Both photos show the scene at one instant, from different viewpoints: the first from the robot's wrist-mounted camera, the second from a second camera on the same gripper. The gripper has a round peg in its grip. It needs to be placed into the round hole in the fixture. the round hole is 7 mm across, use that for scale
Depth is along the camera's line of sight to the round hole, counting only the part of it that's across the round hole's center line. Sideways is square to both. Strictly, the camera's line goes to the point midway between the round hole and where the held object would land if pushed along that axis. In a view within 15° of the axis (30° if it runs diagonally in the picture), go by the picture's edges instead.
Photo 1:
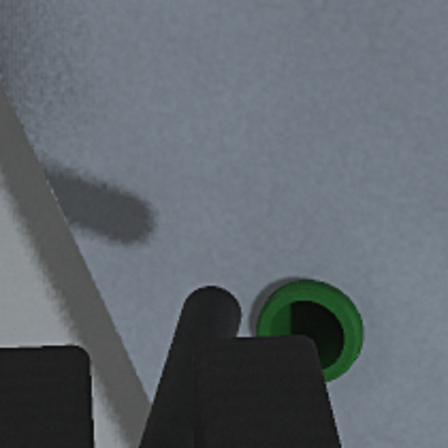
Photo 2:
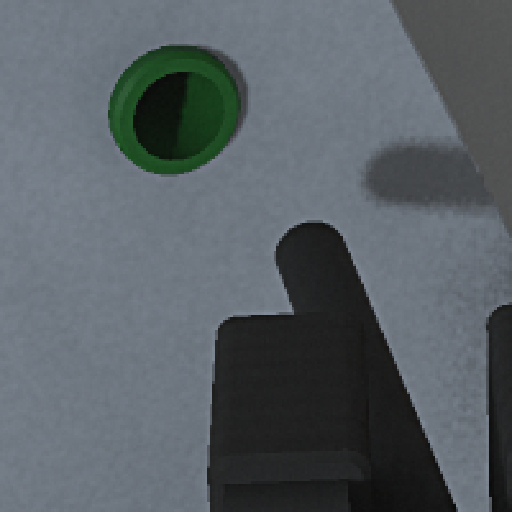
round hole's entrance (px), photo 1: (306, 336)
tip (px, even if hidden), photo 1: (212, 311)
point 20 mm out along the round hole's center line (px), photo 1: (248, 424)
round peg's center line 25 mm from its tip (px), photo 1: (178, 434)
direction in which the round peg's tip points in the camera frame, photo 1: [0.17, -0.45, 0.88]
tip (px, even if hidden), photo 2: (309, 249)
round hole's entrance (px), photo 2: (179, 116)
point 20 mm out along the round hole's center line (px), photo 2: (272, 234)
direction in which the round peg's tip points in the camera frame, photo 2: [-0.18, -0.54, 0.82]
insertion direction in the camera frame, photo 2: [-0.35, -0.51, 0.78]
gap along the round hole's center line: 12 mm
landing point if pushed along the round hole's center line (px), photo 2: (254, 181)
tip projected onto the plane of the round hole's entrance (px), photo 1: (249, 264)
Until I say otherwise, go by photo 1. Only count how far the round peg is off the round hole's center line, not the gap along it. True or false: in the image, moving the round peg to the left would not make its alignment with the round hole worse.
False
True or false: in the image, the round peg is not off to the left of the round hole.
False
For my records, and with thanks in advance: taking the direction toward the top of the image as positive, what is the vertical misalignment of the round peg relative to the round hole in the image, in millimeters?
+6 mm
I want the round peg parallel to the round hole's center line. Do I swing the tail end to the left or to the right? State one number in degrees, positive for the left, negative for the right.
10
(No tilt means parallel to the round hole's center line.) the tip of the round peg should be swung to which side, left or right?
right
